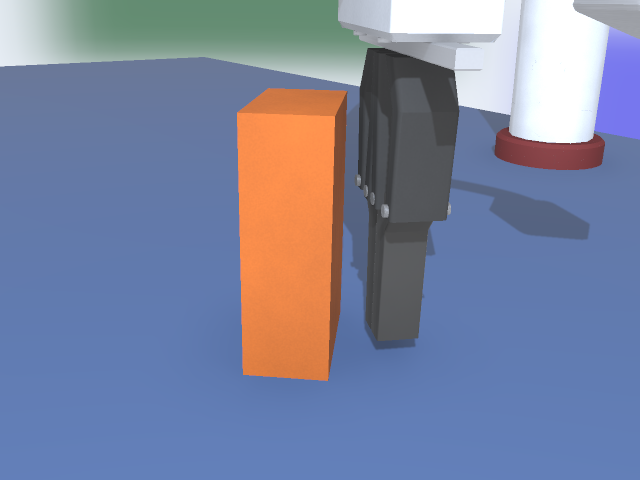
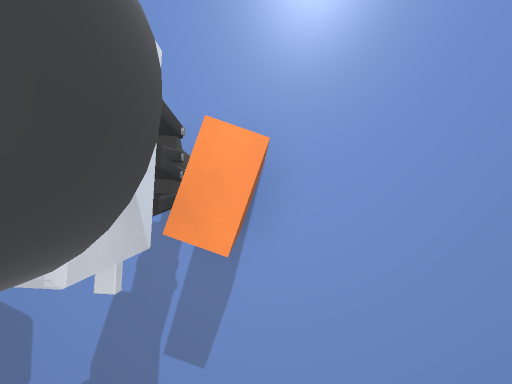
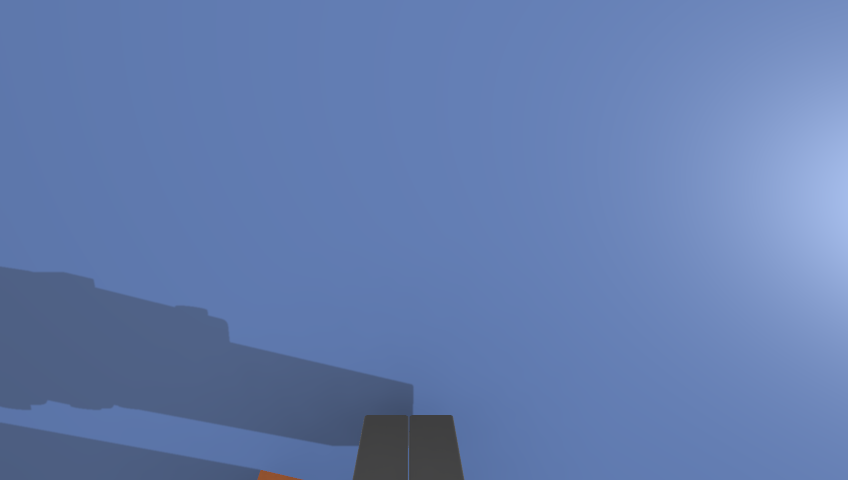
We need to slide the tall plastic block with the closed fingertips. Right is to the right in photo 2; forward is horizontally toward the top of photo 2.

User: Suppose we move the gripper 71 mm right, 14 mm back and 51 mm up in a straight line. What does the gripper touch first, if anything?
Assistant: The tall plastic block
